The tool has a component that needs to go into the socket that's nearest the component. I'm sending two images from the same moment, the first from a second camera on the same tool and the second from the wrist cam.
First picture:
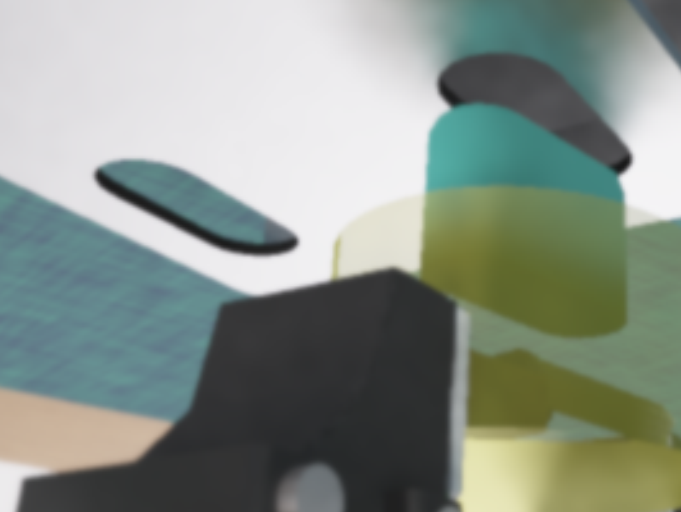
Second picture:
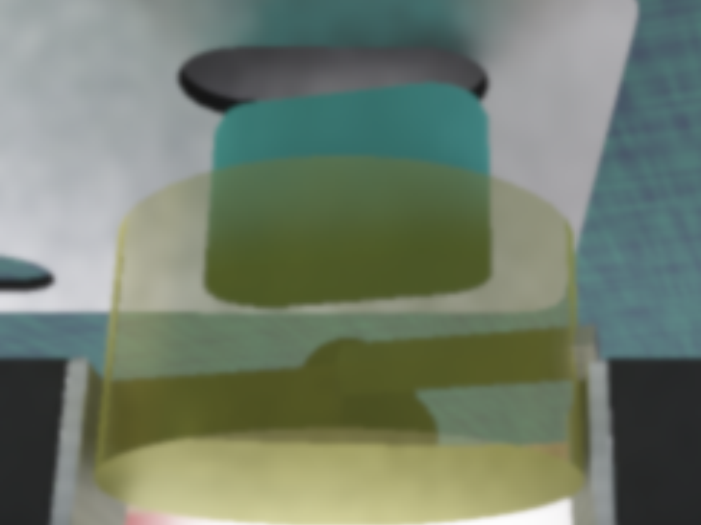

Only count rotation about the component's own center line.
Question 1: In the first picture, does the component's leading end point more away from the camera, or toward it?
away

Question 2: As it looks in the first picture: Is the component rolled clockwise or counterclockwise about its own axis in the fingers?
counterclockwise
